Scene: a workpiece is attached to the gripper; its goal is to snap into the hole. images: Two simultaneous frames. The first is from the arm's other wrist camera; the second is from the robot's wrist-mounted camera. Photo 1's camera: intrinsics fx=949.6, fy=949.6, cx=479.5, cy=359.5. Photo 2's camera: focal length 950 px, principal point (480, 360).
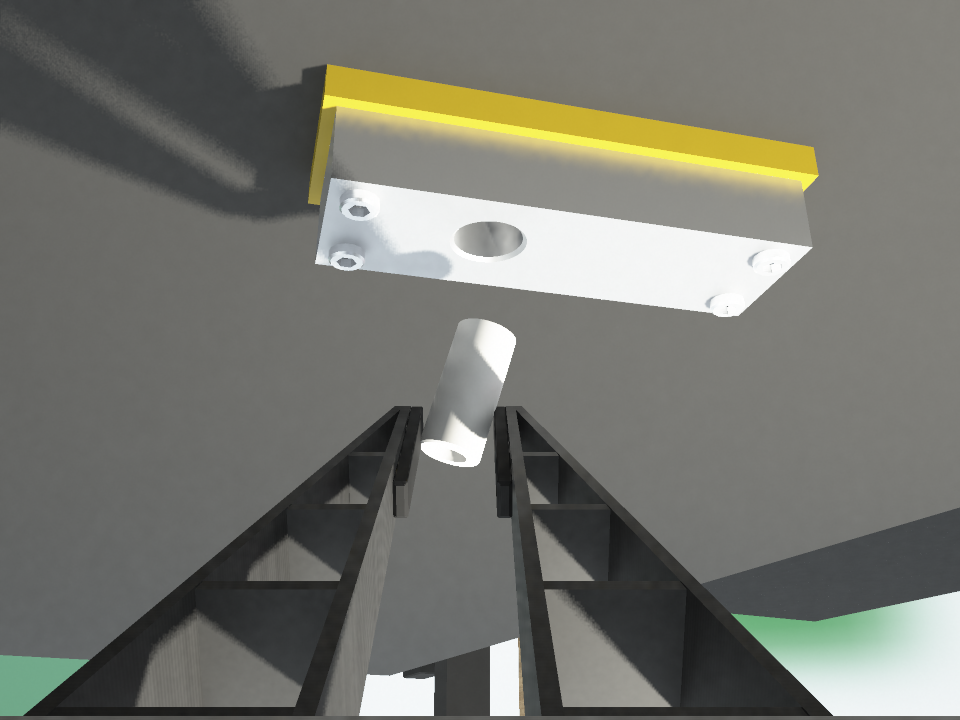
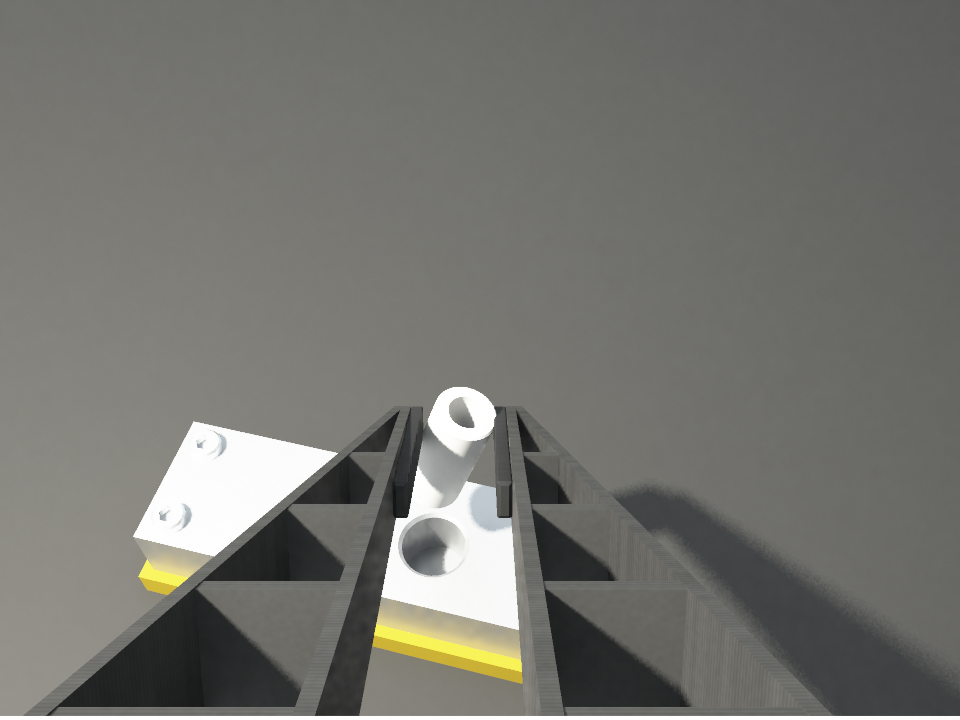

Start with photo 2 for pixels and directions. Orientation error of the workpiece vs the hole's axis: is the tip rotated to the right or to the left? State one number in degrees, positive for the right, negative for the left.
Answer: -16
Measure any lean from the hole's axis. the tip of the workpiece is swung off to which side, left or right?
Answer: left
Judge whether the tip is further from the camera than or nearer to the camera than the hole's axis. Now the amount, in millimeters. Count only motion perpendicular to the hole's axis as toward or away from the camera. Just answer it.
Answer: 4.4 mm further
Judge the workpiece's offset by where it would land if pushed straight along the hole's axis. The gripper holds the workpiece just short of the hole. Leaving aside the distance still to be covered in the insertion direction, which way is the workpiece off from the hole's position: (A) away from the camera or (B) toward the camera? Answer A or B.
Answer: A
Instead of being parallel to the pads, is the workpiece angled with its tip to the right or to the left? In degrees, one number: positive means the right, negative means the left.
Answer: -16
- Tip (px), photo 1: (486, 333)
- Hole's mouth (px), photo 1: (488, 242)
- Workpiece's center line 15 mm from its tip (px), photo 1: (463, 408)
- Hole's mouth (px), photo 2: (433, 544)
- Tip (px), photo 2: (432, 482)
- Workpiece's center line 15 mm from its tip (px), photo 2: (453, 440)
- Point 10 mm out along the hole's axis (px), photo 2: (431, 520)
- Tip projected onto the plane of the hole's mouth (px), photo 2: (435, 524)
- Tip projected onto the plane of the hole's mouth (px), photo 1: (486, 254)
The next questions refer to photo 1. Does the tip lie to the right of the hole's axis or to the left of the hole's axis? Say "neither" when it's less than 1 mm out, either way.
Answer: neither
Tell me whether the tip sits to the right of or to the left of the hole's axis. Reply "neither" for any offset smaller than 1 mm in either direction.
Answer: neither
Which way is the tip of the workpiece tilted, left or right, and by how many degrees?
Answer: Right, 16 degrees
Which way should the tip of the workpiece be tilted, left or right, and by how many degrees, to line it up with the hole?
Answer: Left, 16 degrees
